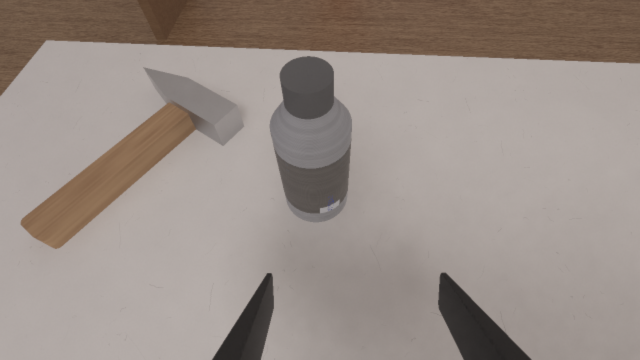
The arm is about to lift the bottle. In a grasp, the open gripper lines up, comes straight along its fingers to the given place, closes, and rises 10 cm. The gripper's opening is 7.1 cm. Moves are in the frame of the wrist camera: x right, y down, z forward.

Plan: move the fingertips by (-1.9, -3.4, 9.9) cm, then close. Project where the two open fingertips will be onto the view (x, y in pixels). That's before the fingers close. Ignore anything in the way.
(265, 198) and (364, 197)

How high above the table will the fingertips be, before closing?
2.8 cm

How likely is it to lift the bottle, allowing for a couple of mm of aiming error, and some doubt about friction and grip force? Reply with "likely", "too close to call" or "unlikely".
too close to call

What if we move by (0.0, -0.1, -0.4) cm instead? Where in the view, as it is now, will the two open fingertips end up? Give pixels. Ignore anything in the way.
(272, 291) and (442, 291)

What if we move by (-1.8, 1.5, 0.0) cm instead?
(231, 324) and (396, 324)

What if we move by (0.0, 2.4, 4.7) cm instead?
(284, 305) and (410, 305)

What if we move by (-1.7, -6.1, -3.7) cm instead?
(207, 138) and (425, 134)

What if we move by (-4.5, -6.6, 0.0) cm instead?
(168, 138) and (332, 135)

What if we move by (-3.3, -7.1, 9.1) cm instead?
(242, 146) and (345, 145)
